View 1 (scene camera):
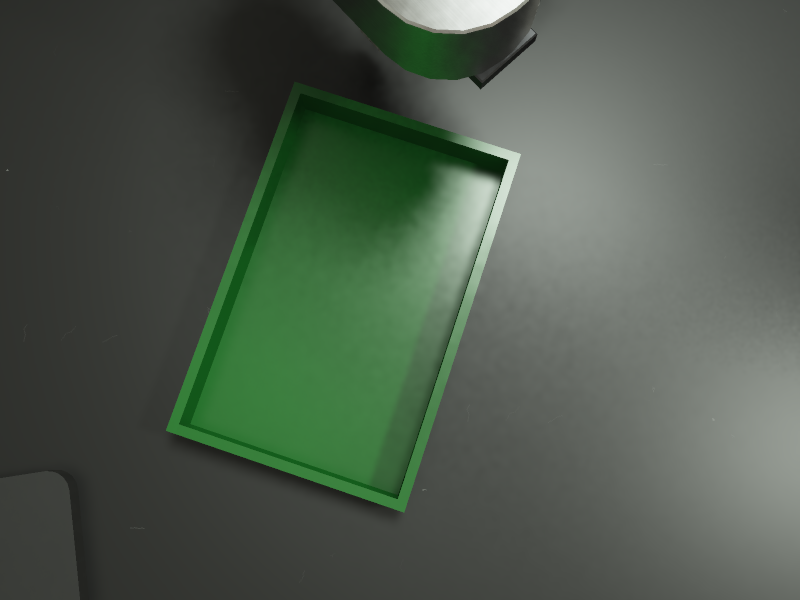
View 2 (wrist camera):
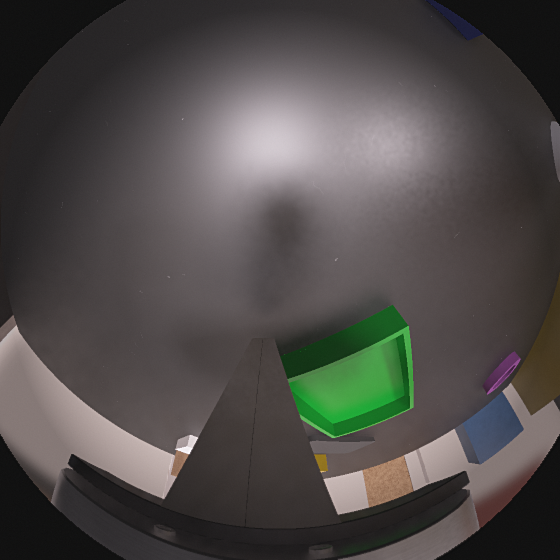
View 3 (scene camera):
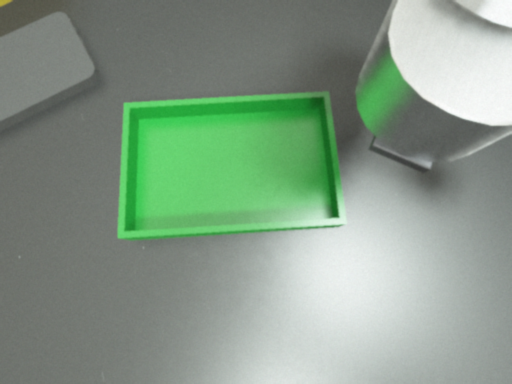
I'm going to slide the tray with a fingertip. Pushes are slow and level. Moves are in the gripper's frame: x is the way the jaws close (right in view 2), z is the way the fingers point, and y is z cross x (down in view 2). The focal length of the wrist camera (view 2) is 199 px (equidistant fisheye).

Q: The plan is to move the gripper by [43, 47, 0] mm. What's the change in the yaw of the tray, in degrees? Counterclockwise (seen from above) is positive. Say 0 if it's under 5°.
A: 0
